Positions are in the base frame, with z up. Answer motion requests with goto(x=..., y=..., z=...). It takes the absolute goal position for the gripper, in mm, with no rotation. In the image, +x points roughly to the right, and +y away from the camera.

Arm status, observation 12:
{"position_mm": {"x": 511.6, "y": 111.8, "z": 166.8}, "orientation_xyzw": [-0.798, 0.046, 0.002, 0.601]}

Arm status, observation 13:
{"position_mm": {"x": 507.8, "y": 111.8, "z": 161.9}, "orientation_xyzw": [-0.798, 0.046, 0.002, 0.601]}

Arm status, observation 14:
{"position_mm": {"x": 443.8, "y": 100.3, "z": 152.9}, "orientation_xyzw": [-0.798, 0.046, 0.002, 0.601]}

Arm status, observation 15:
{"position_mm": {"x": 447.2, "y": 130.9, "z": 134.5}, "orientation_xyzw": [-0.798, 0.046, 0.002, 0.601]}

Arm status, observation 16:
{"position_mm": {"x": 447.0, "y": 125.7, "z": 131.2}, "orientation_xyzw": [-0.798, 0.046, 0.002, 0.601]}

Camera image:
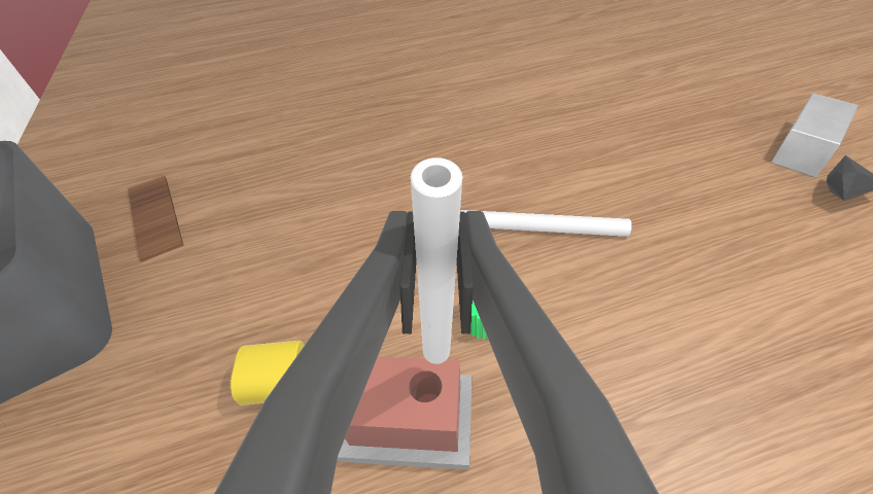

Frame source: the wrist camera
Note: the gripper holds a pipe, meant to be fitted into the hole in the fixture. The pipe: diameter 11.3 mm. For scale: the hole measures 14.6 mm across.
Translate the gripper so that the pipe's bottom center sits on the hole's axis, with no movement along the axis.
goto(x=440.5, y=119.6, z=131.2)
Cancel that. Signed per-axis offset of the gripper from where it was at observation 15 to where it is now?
{"x": -0.2, "y": -5.2, "z": -3.3}
